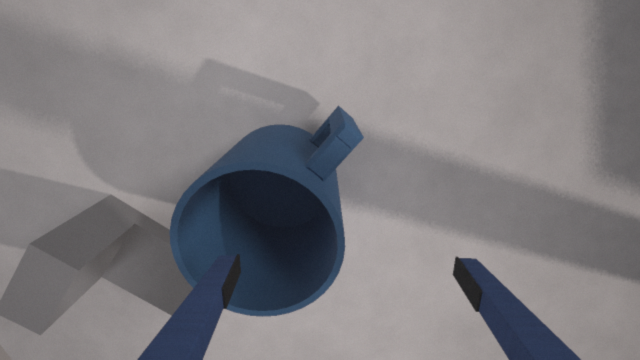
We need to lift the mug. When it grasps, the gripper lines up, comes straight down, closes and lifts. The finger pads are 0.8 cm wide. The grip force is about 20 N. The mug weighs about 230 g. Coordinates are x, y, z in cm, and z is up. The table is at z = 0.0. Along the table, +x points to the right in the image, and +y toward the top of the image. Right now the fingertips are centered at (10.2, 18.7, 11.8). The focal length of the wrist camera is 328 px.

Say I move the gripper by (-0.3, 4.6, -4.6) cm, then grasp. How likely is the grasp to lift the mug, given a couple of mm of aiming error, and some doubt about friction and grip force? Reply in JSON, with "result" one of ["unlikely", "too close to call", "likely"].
{"result": "too close to call"}

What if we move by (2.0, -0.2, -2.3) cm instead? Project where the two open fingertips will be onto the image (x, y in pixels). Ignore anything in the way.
(297, 238) and (479, 240)

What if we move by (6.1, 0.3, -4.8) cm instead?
(379, 206) and (538, 208)
